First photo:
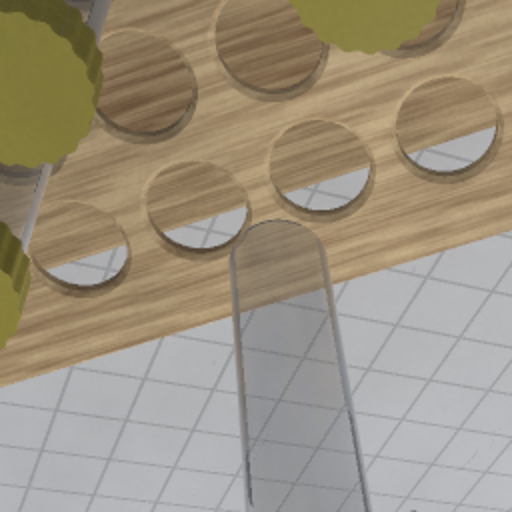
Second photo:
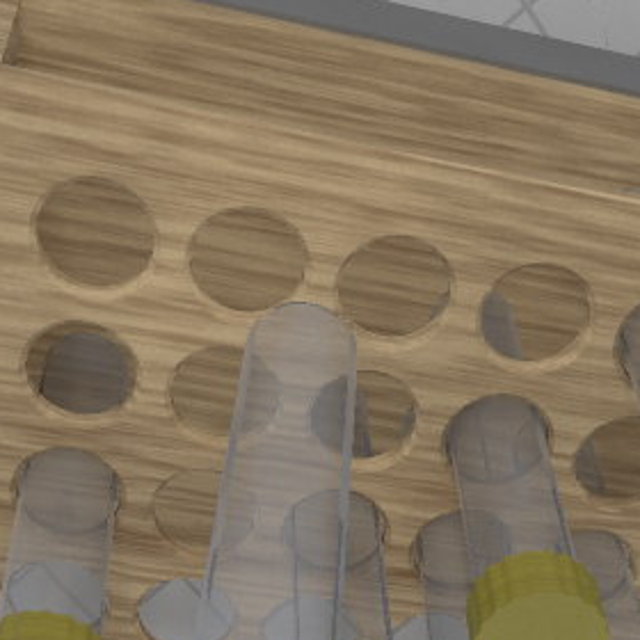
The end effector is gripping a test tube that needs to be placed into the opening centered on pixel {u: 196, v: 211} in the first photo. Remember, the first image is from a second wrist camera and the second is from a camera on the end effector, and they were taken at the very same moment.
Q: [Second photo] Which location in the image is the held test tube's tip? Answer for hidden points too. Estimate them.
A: (302, 350)

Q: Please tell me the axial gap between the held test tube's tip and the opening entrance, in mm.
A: 24 mm

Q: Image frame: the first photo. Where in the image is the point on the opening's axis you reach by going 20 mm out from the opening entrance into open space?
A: (187, 272)

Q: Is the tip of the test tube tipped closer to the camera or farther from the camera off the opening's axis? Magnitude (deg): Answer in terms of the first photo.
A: Farther, 2 degrees

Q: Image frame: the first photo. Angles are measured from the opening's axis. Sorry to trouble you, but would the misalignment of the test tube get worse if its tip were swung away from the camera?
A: Yes

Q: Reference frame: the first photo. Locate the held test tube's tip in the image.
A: (278, 262)

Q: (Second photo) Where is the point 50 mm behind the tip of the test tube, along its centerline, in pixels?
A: (276, 567)

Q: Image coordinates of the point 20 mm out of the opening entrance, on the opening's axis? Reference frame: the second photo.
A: (405, 362)

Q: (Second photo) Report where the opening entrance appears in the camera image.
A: (394, 294)

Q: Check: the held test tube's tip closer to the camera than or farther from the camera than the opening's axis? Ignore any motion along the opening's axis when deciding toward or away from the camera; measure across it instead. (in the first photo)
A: Closer

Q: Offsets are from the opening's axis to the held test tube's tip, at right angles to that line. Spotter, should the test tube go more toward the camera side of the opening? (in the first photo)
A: No

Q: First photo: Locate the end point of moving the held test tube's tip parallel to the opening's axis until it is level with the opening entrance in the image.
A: (281, 190)

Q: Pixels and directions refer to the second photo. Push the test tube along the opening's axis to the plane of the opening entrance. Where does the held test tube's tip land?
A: (297, 270)

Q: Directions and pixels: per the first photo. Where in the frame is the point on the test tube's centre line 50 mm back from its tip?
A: (301, 450)

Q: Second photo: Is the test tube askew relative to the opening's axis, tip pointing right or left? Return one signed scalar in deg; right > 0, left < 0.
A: +5

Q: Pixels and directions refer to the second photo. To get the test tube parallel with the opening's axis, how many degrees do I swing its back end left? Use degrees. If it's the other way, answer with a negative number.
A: -5
